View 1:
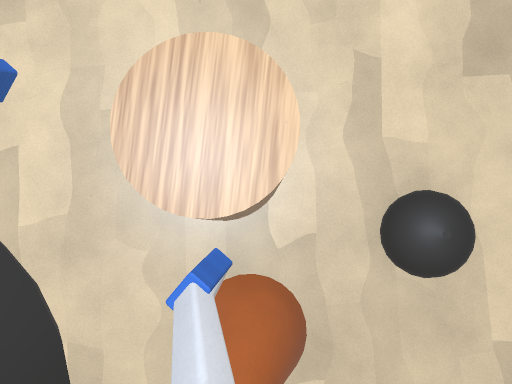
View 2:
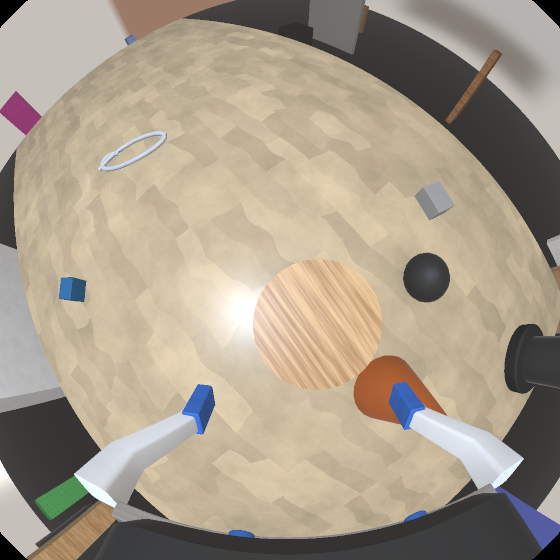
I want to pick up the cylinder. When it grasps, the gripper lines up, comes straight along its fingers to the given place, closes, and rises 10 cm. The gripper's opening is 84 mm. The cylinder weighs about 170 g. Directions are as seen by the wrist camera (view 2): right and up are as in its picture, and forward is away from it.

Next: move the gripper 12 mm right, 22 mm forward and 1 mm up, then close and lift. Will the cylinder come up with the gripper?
No.

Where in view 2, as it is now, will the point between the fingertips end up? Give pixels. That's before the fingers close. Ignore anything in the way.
[322, 378]

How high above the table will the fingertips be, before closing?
71 mm

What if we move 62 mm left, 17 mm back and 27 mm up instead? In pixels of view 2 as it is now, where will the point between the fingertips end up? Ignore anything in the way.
[148, 348]

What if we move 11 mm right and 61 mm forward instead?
[311, 357]

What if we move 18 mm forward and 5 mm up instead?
[301, 375]

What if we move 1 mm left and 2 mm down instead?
[303, 402]
